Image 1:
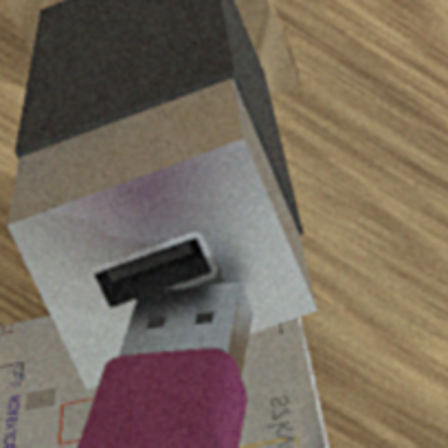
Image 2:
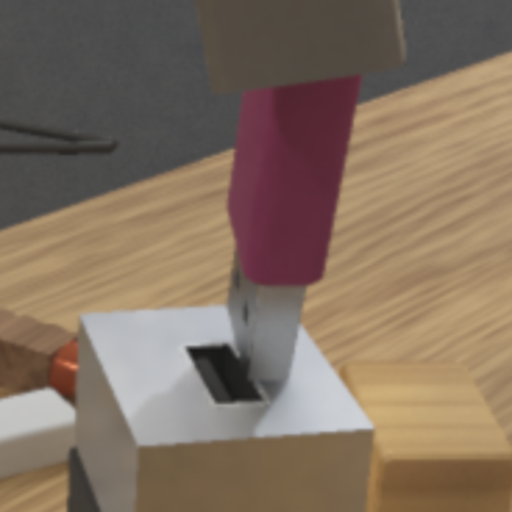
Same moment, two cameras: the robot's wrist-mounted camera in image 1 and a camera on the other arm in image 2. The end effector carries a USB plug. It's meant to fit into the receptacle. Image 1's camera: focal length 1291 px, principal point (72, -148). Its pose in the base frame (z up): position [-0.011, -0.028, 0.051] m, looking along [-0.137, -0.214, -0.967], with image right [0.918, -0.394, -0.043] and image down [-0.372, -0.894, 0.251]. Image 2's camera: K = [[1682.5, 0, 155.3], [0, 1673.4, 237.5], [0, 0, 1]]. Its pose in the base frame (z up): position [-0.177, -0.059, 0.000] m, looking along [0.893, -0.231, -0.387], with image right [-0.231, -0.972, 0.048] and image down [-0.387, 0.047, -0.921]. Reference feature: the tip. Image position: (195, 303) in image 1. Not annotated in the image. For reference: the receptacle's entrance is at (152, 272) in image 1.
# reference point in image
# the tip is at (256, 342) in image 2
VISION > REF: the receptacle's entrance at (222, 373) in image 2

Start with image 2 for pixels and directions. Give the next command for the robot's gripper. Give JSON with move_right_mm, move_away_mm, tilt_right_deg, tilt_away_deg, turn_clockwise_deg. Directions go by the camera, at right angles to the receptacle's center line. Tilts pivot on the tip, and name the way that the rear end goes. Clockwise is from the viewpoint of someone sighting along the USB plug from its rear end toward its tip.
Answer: {"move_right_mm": -3.0, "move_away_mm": -4.4, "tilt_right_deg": -4, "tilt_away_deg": 13, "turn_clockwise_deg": -6}
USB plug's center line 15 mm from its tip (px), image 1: (170, 402)
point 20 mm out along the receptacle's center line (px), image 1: (156, 393)
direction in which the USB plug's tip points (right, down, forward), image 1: [0.25, -0.32, 0.91]
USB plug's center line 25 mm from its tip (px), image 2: (292, 127)
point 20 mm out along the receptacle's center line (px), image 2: (236, 180)
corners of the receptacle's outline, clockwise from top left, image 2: (183, 346), (229, 343), (264, 401), (215, 405)
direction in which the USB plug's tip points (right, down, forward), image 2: [-0.09, 0.81, 0.58]
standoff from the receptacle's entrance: 1.5 mm
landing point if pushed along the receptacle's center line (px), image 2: (255, 355)
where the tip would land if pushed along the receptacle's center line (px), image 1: (194, 295)
